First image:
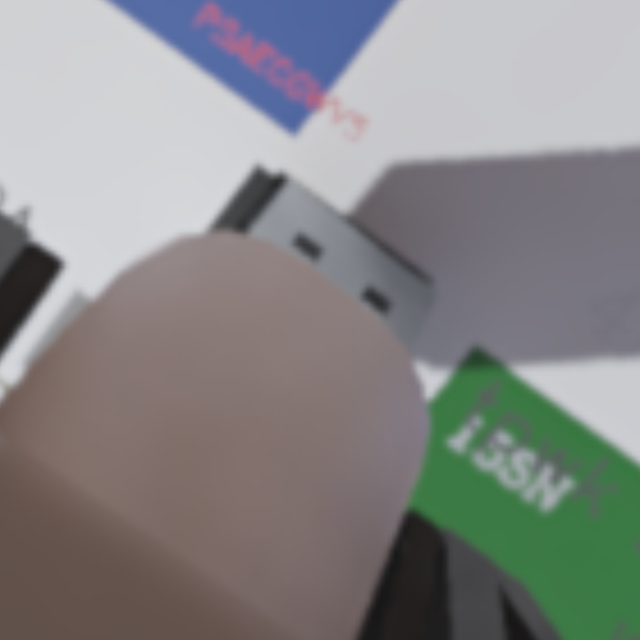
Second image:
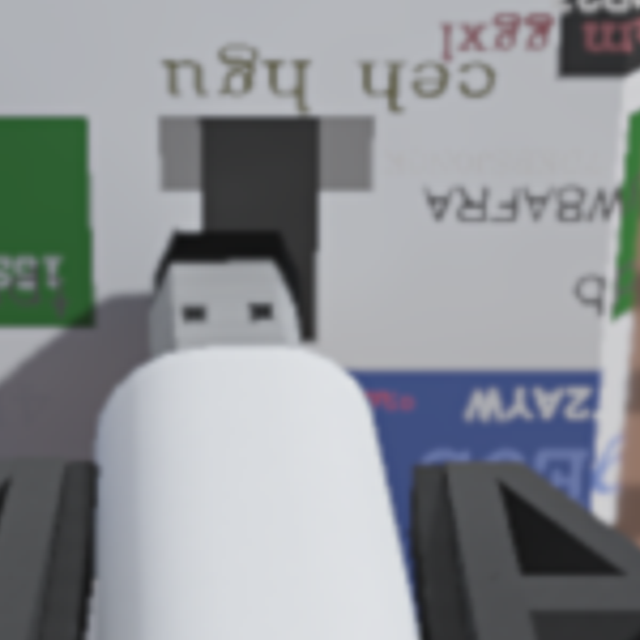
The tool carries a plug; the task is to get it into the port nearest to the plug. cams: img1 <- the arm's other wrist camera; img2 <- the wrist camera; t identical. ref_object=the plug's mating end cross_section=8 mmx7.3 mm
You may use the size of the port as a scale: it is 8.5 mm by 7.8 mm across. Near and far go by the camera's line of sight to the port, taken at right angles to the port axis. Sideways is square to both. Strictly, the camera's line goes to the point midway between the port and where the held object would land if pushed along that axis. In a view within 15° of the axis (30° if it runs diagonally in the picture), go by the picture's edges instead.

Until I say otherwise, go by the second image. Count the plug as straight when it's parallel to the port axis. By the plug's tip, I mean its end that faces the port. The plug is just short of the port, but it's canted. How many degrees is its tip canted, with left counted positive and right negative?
+4°
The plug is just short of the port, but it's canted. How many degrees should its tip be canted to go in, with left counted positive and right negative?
-4°
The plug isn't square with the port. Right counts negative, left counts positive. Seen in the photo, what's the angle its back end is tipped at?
-4°
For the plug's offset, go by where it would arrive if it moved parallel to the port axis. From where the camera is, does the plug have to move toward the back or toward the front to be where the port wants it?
front
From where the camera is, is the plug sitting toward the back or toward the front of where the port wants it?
back
